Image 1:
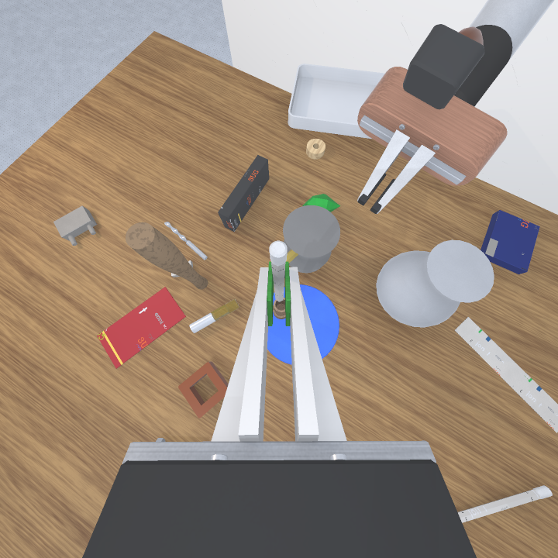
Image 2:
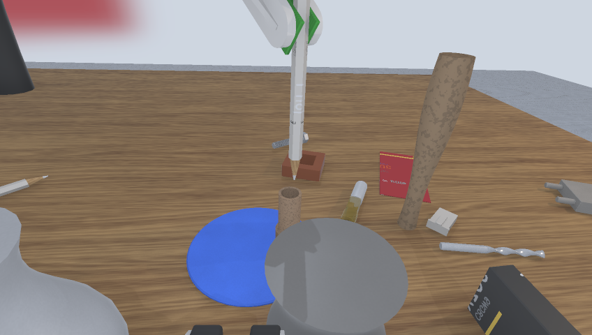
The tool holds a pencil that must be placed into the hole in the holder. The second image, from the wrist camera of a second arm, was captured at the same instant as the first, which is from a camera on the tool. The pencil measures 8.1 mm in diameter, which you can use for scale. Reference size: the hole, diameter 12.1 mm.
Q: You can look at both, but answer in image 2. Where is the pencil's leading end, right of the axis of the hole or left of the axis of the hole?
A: Right
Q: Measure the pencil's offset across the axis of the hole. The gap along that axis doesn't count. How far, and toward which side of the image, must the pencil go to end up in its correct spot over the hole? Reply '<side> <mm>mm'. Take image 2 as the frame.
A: left 2.4mm
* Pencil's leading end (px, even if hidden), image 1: (279, 300)
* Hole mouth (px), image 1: (281, 304)
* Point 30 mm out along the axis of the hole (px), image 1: (281, 299)
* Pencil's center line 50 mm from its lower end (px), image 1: (279, 289)
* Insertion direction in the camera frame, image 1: [0.01, 0.26, 0.96]
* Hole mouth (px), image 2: (290, 193)
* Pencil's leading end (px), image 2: (294, 179)
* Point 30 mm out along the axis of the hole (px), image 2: (291, 153)
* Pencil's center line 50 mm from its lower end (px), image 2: (297, 105)
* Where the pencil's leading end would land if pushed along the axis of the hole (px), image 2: (293, 193)
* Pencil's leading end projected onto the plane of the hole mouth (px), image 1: (279, 302)
